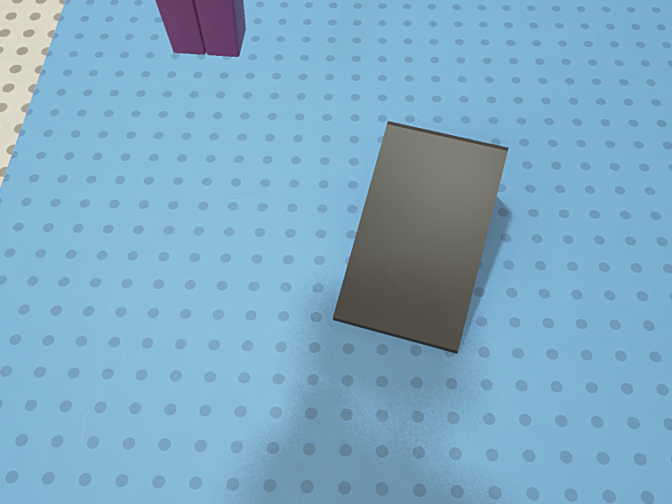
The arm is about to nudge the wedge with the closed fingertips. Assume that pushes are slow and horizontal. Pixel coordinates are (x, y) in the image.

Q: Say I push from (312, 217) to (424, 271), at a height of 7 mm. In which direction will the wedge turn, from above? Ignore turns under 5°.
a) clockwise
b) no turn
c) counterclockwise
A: c

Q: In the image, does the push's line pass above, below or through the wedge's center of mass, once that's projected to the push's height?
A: Below it

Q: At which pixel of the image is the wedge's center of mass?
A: (426, 218)

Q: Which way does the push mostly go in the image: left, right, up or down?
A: right
